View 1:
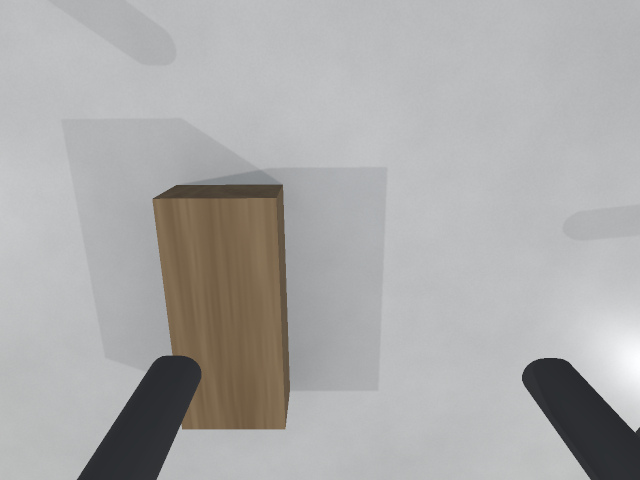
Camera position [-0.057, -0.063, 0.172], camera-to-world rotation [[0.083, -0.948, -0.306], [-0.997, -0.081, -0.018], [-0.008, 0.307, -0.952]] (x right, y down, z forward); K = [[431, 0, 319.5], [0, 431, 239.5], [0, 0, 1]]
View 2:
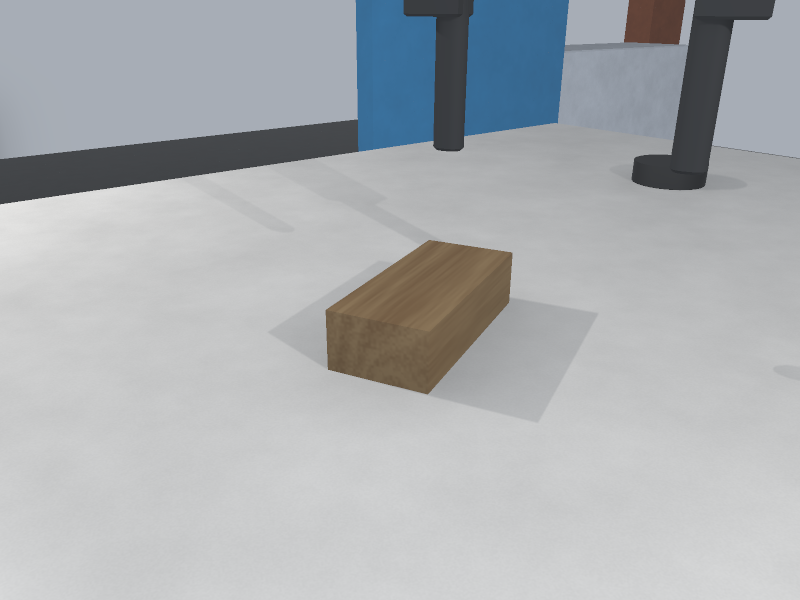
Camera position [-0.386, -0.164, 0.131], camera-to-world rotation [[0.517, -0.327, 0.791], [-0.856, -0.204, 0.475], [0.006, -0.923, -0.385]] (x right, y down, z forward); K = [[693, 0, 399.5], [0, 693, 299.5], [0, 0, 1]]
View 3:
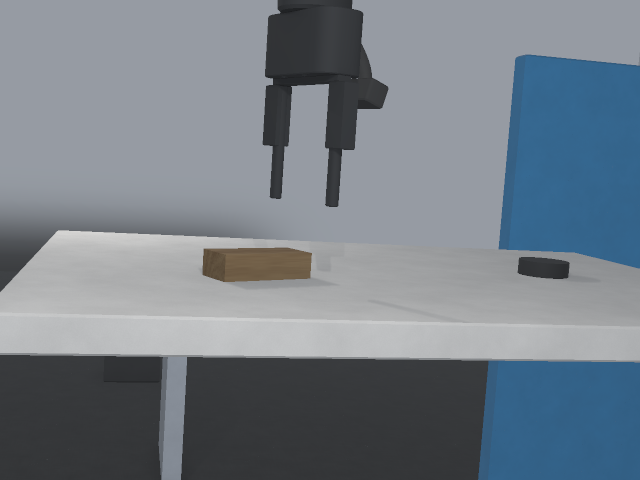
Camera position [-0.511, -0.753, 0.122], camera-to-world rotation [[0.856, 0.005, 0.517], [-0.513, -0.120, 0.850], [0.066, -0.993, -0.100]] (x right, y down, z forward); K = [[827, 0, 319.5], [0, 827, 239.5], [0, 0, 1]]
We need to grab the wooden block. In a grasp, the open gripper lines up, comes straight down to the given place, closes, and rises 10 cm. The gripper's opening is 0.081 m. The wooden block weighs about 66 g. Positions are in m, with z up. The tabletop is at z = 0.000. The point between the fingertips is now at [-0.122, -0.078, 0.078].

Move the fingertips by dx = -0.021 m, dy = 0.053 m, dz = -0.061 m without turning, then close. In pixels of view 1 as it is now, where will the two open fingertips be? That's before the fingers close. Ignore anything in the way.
[112, 314] and [312, 315]

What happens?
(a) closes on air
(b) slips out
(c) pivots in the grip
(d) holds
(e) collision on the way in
d

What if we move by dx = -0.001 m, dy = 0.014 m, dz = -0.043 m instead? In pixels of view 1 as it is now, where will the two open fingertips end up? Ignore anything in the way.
[194, 297] and [425, 298]

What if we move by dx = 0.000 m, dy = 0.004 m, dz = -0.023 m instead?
[209, 324] and [473, 325]

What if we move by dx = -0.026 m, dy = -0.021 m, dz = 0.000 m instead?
[279, 455] and [574, 457]

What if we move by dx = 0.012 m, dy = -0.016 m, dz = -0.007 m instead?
[270, 318] and [578, 320]

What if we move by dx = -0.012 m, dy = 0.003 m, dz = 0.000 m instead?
[192, 407] and [499, 409]

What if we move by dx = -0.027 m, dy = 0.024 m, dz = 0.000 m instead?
[114, 448] and [409, 450]

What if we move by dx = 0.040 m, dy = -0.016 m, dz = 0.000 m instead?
[274, 223] and [631, 225]

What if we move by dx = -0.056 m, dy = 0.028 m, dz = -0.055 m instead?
[170, 401] and [365, 402]
